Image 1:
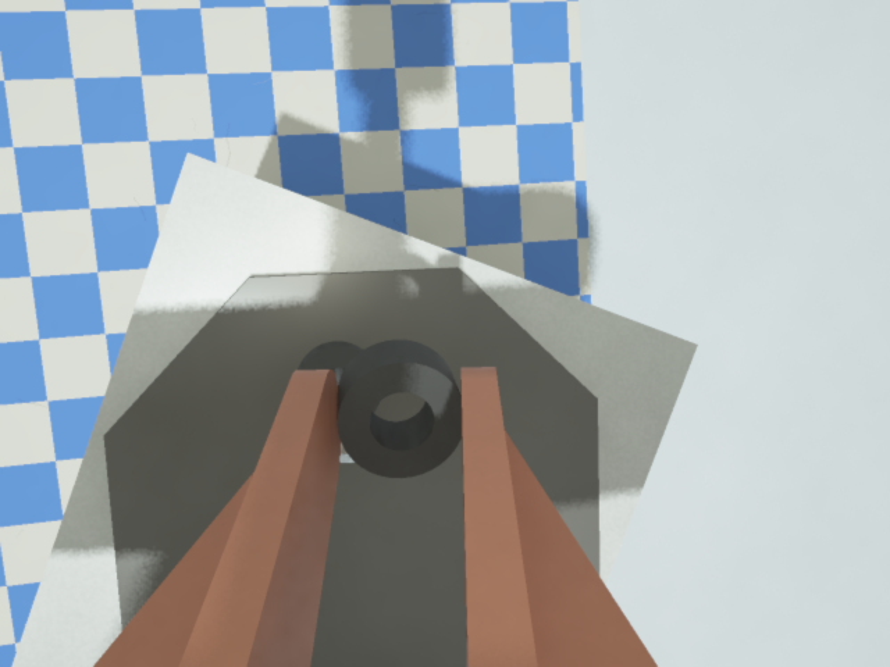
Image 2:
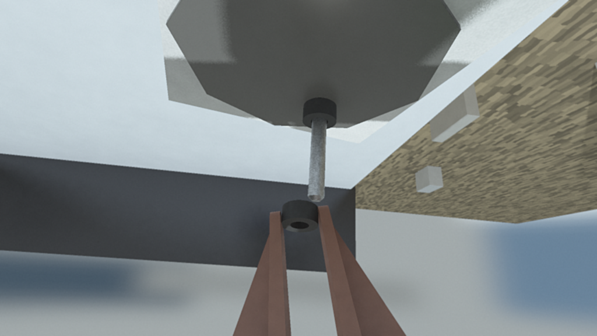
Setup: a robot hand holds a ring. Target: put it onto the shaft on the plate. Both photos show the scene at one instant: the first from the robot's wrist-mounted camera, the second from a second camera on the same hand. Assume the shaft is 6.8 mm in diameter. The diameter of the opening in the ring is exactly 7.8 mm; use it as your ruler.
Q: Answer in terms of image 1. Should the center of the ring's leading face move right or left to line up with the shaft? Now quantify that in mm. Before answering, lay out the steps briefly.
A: Leading end at (396, 394), shaft at (348, 441)
Gap along the axis ≈ 1.9 mm
Pushed straight on, it lands at (395, 391)
Its miss has a component of 47.9 px right
Scale that way ≈ 7.58 px/mm
Offset = 47.9 / 7.58 = 6.3 mm
Answer: Left, 6.3 mm

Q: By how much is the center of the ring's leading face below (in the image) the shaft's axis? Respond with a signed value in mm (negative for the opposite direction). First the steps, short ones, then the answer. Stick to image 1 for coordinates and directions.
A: Leading end at (396, 394), shaft at (348, 441)
Gap along the axis ≈ 1.9 mm
Pushed straight on, it lands at (395, 391)
Its miss has a component of 48.0 px up in the image
Scale that way ≈ 7.41 px/mm
Offset = 48.0 / 7.41 = 6.5 mm
Answer: -6.5

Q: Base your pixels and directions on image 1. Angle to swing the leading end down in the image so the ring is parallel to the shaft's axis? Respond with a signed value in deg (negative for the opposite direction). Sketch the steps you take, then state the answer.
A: Leading end at (396, 394)
10 mm back along its center line: (403, 429)
If it were straight, that would be at (405, 410)
The difference has a component of 19.2 px down in the image
At about 8.31 px/mm, that's 19.2 / 8.31 = 2.3 mm
Its back end leans asin(2.3 / 10) = 13° that way, so its leading end points up in the image
Answer: 13
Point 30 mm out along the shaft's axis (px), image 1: (362, 522)
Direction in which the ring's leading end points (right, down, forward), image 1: [-0.14, -0.34, 0.93]
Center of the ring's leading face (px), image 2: (300, 207)
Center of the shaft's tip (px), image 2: (315, 200)
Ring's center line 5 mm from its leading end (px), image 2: (299, 218)
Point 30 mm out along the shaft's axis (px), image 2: (312, 279)
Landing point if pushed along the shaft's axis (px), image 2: (300, 203)

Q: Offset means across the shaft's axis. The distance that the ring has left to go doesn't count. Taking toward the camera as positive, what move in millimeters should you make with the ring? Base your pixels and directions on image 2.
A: 6.4 mm
